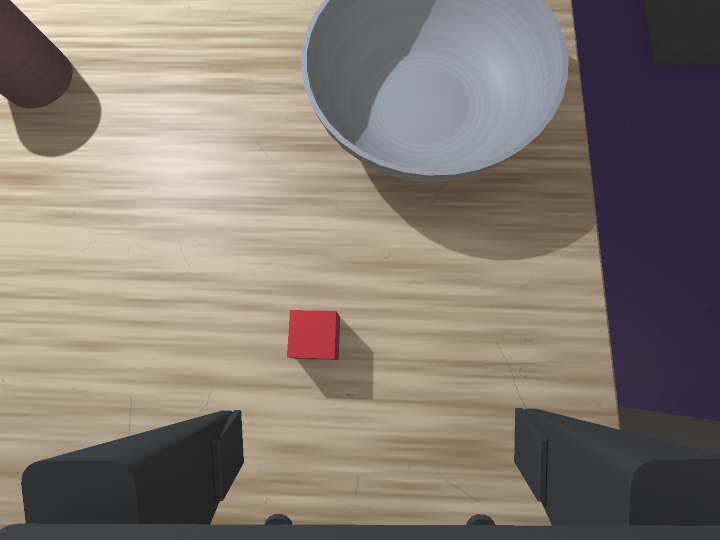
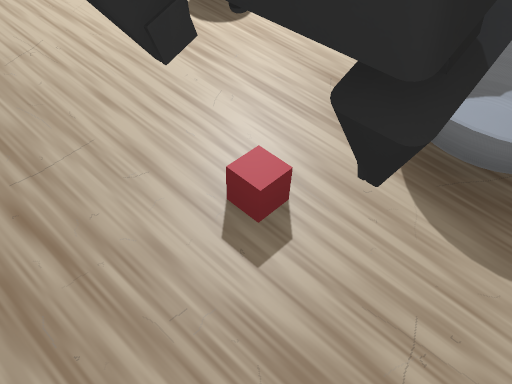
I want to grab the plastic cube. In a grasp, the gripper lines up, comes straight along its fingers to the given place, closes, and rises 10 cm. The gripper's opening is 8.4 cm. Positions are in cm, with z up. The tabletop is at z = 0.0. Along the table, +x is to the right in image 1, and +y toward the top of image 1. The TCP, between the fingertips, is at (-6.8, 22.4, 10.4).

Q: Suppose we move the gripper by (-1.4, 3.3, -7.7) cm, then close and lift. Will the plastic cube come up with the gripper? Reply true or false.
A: false

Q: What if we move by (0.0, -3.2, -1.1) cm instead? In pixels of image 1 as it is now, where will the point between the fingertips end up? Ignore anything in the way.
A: (377, 537)
